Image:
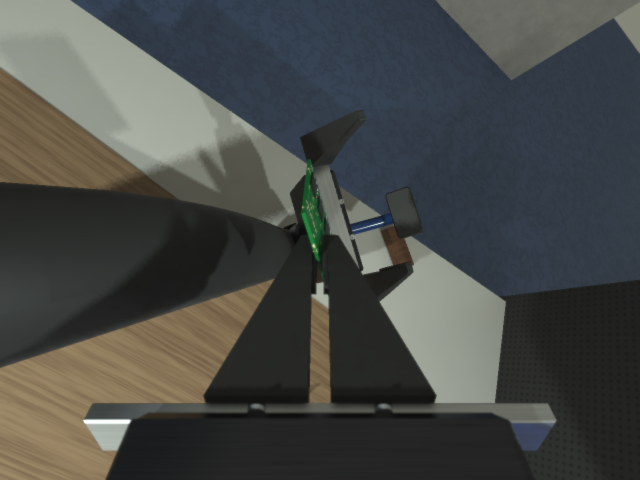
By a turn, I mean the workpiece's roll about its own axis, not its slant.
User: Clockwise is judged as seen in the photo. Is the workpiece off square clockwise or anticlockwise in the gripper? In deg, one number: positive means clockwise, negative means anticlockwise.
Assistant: -14.0
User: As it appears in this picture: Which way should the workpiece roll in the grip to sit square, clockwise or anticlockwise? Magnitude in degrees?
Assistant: 14.0° clockwise
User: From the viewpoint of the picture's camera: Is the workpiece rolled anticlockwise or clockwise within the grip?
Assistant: Anticlockwise
